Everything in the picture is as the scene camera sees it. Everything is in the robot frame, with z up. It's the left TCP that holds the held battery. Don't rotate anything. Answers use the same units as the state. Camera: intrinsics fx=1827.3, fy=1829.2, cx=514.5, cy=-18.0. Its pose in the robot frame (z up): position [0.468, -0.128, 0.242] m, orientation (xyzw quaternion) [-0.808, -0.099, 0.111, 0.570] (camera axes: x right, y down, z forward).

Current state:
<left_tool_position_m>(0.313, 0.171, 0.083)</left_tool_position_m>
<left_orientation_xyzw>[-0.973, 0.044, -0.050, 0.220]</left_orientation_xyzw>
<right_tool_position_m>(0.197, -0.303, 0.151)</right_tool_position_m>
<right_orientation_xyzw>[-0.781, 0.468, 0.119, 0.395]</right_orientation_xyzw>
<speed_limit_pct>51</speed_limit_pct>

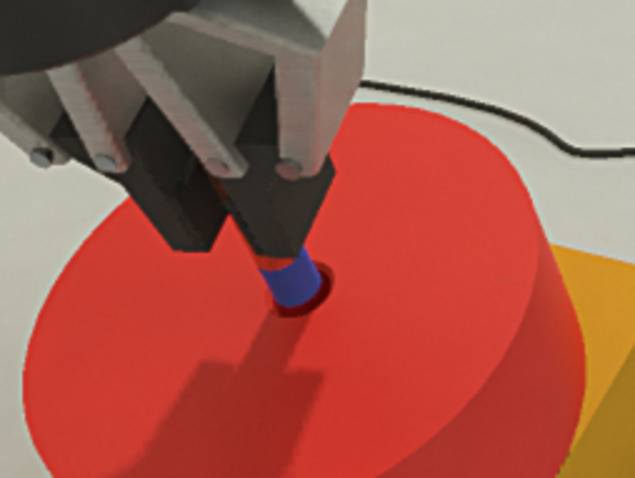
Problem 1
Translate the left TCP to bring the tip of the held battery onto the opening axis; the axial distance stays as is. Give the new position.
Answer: (0.312, 0.172, 0.083)
